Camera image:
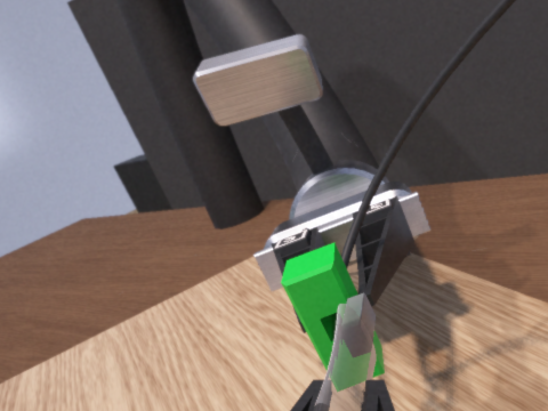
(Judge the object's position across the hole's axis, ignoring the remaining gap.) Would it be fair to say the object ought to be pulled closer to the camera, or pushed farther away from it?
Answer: pushed
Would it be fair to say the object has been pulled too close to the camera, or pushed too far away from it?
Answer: pulled
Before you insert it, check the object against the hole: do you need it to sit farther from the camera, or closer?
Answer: Farther
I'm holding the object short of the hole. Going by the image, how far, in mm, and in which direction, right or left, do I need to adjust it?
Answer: 8.6 mm, left
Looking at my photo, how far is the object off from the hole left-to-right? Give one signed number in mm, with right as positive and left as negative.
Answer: +8.6 mm
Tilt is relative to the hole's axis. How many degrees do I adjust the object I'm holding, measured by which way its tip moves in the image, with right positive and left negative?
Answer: -6°
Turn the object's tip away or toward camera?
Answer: away
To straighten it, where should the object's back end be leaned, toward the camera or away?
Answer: It should be leaned toward the camera.
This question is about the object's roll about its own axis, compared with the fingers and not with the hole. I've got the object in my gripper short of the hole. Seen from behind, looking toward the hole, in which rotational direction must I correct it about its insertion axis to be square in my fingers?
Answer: Clockwise
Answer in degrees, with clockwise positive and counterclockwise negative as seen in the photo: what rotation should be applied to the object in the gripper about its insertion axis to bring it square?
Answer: +23°
